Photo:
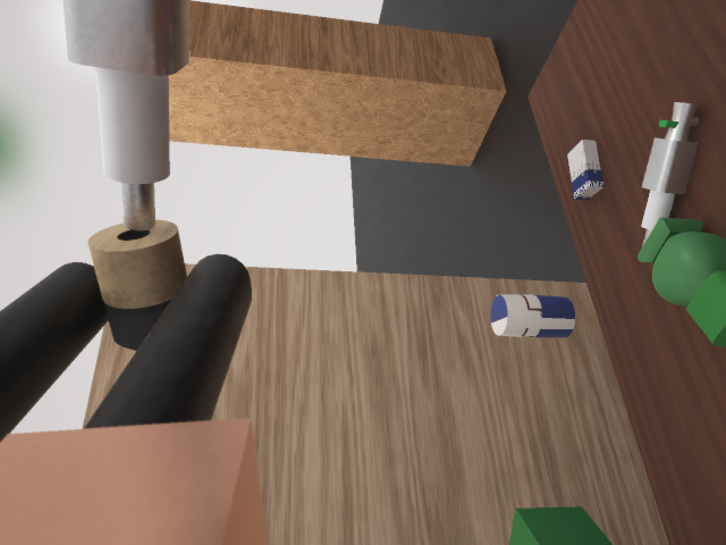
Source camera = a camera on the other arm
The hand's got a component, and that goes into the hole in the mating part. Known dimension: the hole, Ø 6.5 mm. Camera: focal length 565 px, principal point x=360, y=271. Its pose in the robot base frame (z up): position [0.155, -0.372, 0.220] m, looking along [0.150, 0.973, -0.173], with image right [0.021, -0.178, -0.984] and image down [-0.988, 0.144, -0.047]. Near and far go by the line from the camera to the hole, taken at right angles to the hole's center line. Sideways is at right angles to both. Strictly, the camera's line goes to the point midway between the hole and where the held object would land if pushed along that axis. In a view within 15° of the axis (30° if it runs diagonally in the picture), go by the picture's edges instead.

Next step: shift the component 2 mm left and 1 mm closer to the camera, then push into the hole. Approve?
Not yet. Tilt the component's tail end 8° left and 9° farther from the camera, pivoting on its tip. Then make that move, and guide it straight in.
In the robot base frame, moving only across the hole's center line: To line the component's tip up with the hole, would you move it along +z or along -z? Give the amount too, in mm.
1 mm +z
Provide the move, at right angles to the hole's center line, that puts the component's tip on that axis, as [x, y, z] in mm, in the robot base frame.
[-1.0, -1.1, 1.2]
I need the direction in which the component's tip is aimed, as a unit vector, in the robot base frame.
[-0.78, 0.63, 0.03]
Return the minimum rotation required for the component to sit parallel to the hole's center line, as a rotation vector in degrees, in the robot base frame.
[-6, -8, 6]
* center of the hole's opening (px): x=133, y=234
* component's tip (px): x=139, y=224
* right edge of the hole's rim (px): x=150, y=231
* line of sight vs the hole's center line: 71°
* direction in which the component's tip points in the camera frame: [-0.15, 0.86, 0.49]
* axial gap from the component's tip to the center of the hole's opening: 2 mm
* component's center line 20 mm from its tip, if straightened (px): x=117, y=126
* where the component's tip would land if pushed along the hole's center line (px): x=141, y=231
